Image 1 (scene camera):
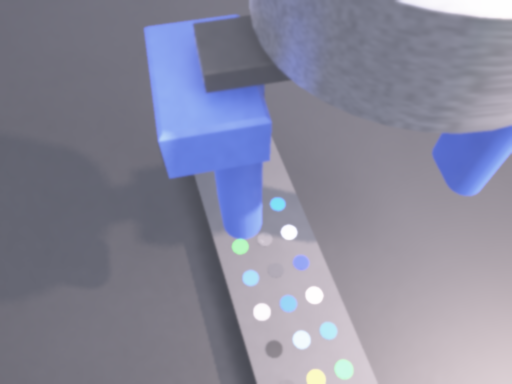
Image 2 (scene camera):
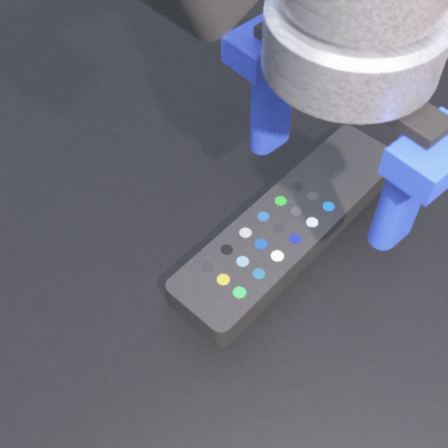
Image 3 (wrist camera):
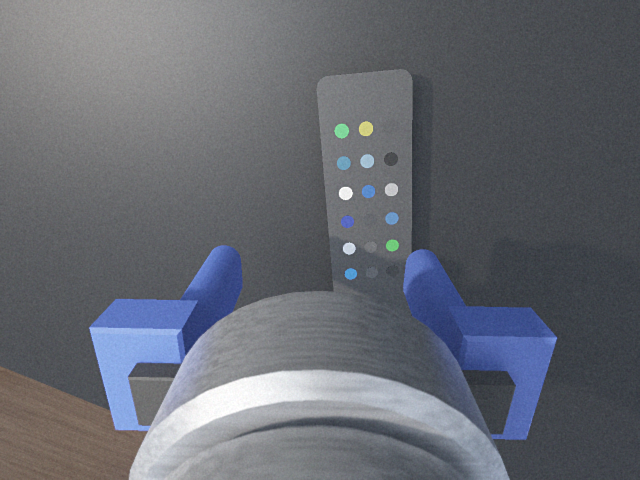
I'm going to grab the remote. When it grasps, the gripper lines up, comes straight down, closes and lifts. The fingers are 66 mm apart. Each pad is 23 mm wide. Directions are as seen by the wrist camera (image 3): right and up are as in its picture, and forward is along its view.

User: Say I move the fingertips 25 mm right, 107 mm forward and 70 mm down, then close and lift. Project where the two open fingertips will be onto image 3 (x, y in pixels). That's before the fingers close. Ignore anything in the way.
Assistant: [310, 359] and [407, 362]

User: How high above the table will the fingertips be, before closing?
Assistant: 4 mm

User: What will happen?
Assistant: A finger catches its edge, and pushes it aside.

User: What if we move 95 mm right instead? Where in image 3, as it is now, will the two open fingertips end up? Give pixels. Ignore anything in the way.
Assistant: [474, 270] and [636, 273]
